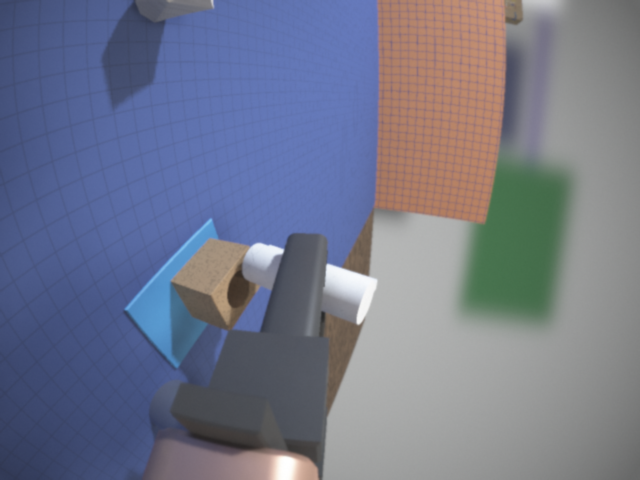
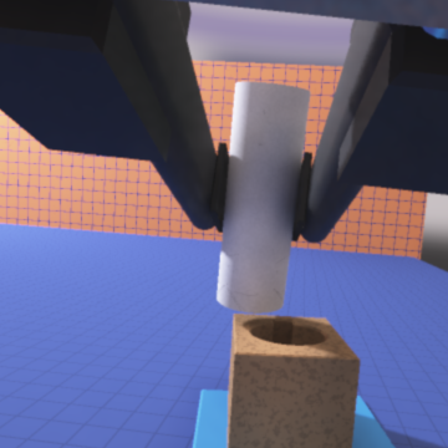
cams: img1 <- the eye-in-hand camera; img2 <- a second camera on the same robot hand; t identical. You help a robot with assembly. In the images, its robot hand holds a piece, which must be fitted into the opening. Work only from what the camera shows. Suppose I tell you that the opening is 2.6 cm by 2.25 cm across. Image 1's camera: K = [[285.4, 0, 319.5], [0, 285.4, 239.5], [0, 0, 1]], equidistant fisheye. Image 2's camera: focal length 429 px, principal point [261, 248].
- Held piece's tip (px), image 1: [255, 262]
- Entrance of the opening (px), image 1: [239, 289]
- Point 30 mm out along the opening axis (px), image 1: [286, 302]
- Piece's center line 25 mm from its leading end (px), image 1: [292, 276]
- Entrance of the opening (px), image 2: [288, 332]
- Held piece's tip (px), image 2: [250, 300]
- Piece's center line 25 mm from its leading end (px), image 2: [258, 224]
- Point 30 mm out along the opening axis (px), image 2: [296, 232]
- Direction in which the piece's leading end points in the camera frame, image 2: [-0.11, 0.96, 0.24]
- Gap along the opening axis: 6.4 mm
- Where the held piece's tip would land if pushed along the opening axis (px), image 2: [248, 319]
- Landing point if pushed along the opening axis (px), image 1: [245, 260]
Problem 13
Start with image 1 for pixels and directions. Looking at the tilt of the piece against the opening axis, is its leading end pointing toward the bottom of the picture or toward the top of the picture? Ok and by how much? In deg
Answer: 7° up
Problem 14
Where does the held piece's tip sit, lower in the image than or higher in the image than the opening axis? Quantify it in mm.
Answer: 17.0 mm higher
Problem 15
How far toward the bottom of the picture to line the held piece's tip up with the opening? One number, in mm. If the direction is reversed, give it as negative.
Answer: 17.0
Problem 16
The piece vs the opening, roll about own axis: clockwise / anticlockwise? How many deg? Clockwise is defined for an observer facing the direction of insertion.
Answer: 6° clockwise
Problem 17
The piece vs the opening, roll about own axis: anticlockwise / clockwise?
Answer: Clockwise
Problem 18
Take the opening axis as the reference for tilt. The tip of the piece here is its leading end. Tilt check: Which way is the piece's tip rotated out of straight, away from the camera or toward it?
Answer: The tip is rotated 4° away from the camera.
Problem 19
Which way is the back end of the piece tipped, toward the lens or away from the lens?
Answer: Toward the lens
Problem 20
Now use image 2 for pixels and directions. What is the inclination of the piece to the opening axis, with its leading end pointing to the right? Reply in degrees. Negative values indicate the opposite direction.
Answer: -2
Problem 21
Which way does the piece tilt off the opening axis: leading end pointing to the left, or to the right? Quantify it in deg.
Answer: 2° left
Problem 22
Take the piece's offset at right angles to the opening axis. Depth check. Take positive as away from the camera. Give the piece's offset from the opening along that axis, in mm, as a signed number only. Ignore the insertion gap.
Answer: +11.5
